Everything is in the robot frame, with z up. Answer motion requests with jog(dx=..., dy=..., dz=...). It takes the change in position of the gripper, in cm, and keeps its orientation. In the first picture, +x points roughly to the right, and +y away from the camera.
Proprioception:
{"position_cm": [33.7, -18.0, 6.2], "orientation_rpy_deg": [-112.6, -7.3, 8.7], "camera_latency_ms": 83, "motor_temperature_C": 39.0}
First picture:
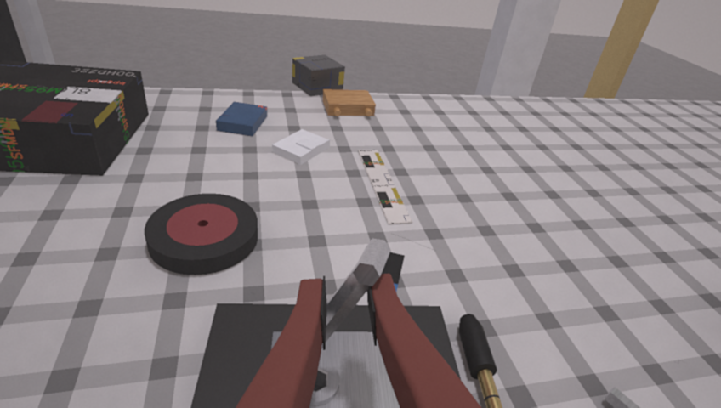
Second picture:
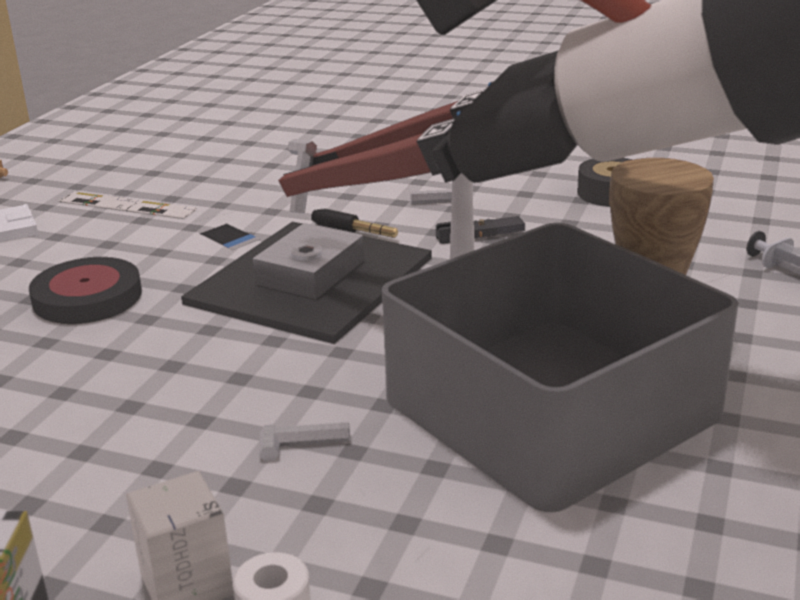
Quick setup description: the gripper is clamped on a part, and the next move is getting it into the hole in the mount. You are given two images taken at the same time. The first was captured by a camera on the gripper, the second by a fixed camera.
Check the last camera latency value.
83 ms
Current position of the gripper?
[33.7, -18.0, 6.2]
